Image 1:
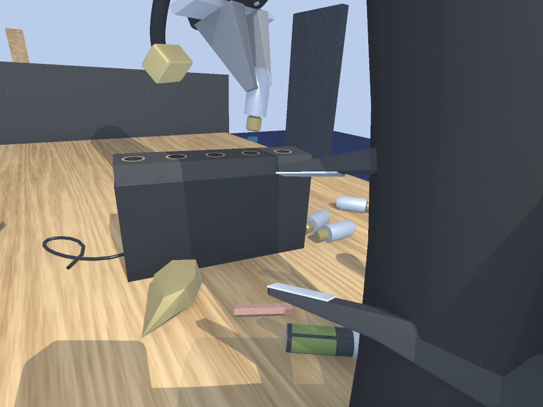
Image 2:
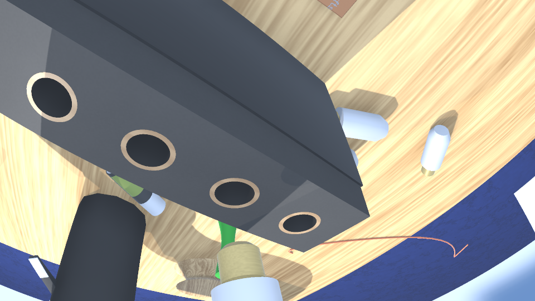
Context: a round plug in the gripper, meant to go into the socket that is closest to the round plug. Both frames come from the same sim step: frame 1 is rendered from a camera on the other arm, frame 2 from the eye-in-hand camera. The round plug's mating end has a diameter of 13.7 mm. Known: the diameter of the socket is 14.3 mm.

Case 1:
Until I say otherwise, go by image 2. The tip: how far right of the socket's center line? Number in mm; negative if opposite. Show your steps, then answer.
Tip at (237, 247), socket at (234, 194)
Gap along the axis ≈ 20.6 mm
Pushed straight in, it lands at (236, 196)
Its miss has a component of 2.0 px right
Scale that way ≈ 2.81 px/mm
Offset = 2.0 / 2.81 = 0.7 mm
=> 0.7
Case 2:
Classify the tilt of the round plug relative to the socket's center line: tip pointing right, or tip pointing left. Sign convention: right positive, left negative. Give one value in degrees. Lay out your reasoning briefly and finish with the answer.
Tip at (237, 247)
10 mm back along its center line: (242, 276)
If it were straight, that would be at (238, 276)
The difference has a component of 4.4 px right
At about 3.31 px/mm, that's 4.4 / 3.31 = 1.3 mm
Its back end leans asin(1.3 / 10) = 7° that way, so its tip points left
=> -7
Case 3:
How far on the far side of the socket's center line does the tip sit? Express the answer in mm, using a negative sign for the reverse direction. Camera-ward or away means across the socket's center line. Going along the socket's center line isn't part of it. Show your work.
Image 2: tip at (237, 247), socket at (234, 194)
Image 1: tip at (252, 131), socket at (250, 152)
Let g be the gap along the axis, d the offset away from image 2's camera, and s the offset to the right in image 2
s ≈ 0.7 mm
In image 2 it looks 17.2 mm out along the axis: 0.8 g + 0.6 d = 17.2
In image 1 it looks 1.5 mm across the axis (right is positive): 0.86 d + 0.51 s = 1.5
Solving: g = 20.5 mm, d = 1.3 mm
=> 1.3
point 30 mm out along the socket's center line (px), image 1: (251, 120)
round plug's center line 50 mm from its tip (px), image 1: (260, 74)
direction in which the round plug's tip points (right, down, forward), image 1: [-0.15, 0.95, 0.27]
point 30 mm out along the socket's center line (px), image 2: (235, 273)
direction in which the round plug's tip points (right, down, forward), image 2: [-0.20, -0.73, 0.65]
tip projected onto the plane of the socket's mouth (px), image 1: (252, 153)
